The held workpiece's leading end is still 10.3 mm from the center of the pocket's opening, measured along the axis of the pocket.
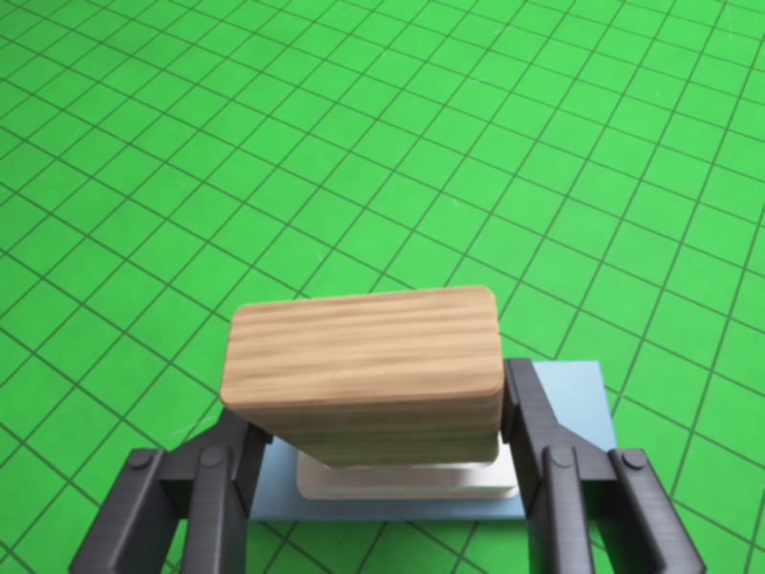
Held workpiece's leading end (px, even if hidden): [406, 428]
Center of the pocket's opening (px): [406, 424]
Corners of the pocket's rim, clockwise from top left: [319, 384], [492, 381], [502, 467], [314, 469]
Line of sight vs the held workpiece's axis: 15 degrees
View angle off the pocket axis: 13 degrees
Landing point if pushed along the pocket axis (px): [407, 435]
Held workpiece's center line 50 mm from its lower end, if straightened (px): [405, 378]
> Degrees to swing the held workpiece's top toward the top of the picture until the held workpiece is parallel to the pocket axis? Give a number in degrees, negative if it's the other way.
0
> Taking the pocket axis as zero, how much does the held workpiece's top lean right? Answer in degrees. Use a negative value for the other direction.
-8
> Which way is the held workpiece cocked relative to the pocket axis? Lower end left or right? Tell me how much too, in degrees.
Right, 8 degrees
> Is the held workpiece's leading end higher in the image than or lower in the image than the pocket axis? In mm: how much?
Lower, 3.8 mm
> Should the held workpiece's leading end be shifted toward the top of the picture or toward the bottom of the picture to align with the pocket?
Up
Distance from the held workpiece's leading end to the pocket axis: 3.8 mm
